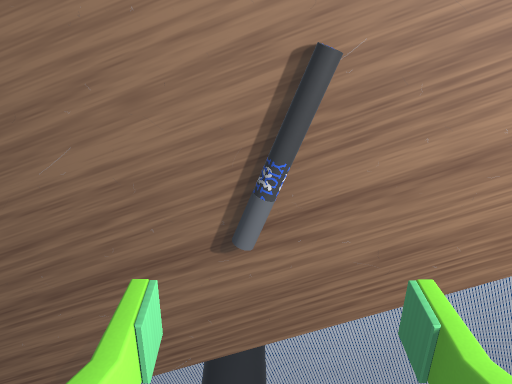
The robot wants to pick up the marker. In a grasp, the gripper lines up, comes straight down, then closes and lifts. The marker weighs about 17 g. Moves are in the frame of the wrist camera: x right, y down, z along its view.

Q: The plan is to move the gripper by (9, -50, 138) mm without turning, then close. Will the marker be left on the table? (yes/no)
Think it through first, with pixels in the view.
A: Open fingertips: (223, 166) and (340, 166)
Their height above the table: 19 mm
Way in: clear.
Between the pads: nothing. They close 2 mm short of it.
Answer: yes
